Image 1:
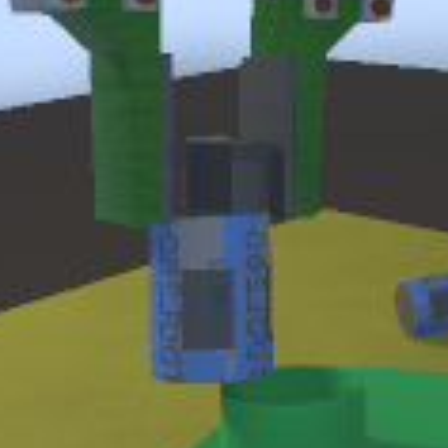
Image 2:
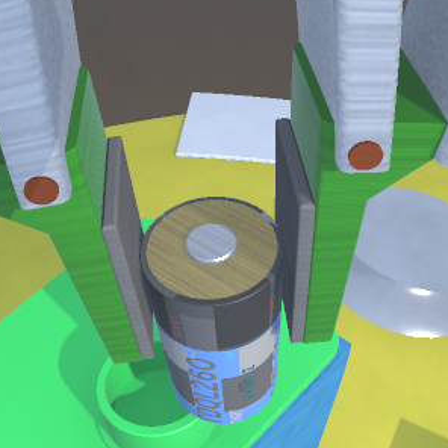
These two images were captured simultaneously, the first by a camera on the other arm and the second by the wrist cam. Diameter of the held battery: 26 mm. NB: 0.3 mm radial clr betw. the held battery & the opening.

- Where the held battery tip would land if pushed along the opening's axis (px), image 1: (212, 394)
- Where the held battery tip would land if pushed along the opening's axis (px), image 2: (224, 386)
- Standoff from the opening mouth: 4.5 mm
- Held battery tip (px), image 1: (212, 373)
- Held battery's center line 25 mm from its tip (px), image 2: (219, 321)
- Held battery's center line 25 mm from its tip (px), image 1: (210, 257)
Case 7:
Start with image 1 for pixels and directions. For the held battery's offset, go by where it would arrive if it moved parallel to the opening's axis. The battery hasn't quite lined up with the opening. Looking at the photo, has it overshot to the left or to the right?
It has overshot to the left.
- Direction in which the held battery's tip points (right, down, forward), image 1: [0.03, 1.00, -0.06]
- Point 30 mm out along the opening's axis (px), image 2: (140, 306)
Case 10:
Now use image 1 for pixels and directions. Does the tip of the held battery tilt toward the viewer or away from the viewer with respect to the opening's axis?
Toward
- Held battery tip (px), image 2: (224, 376)
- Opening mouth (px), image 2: (155, 381)
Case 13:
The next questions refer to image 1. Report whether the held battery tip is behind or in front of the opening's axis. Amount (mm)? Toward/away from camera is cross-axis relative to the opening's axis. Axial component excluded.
In front, 4.9 mm
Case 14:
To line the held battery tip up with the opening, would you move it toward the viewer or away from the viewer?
Away
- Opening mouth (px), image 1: (293, 383)
